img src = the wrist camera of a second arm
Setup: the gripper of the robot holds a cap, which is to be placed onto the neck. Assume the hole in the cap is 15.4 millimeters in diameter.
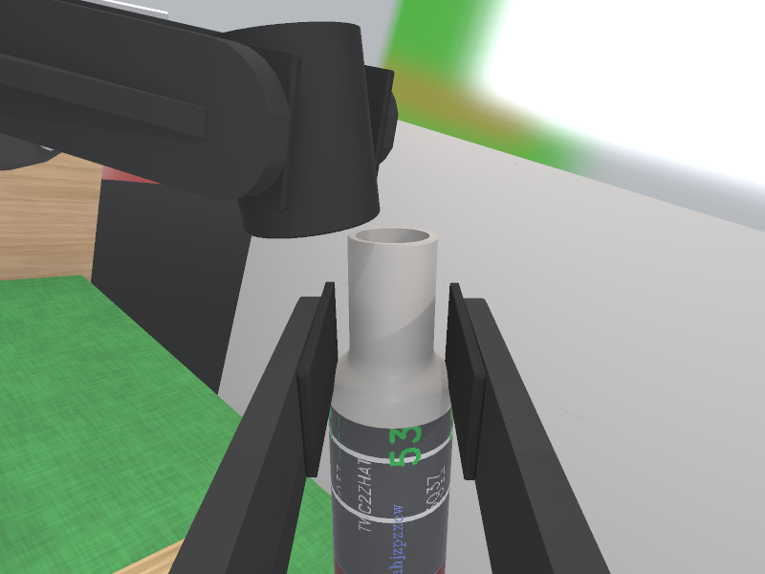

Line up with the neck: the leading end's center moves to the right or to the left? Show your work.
Leading end at (313, 219), neck at (392, 235)
Gap along the axis ≈ 3.9 mm
Pushed straight on, it lands at (314, 246)
Its miss has a component of 78.1 px to the left
Scale that way ≈ 6.6 px/mm
Offset = 78.1 / 6.6 = 11.8 mm
Final answer: Right

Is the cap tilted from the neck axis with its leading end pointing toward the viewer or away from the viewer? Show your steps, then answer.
Leading end at (313, 219)
20 mm back along its center line: (287, 63)
If it were straight, that would be at (306, 64)
The difference has a component of 1.6 px toward the viewer
At about 1.43 px/mm, that's 1.6 / 1.43 = 1.1 mm
Its tail end leans asin(1.1 / 20) = 3° that way, so its leading end points away from the viewer
Final answer: Away

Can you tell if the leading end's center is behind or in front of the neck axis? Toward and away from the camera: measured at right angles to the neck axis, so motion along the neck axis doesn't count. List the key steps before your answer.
Leading end at (313, 219), neck at (392, 235)
Gap along the axis ≈ 3.9 mm
Pushed straight on, it lands at (314, 246)
Its miss has a component of 11.0 px toward the viewer
Scale that way ≈ 1.41 px/mm
Offset = 11.0 / 1.41 = 7.8 mm
Final answer: In front

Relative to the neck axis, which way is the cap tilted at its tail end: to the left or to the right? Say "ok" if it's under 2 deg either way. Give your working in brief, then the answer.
Leading end at (313, 219)
20 mm back along its center line: (287, 63)
If it were straight, that would be at (306, 64)
The difference has a component of 17.7 px to the left
At about 7.97 px/mm, that's 17.7 / 7.97 = 2.2 mm
Its tail end leans asin(2.2 / 20) = 6° that way, so its leading end points to the right
Final answer: Left
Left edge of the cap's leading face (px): (245, 227)
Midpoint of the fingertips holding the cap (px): (344, 134)
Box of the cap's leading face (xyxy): [244, 204, 380, 239]
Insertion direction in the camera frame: [0.00, 0.95, 0.31]
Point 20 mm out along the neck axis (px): (393, 101)
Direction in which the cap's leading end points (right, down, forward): [0.11, 0.93, 0.36]
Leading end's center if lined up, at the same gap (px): (392, 210)
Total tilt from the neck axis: 7 deg
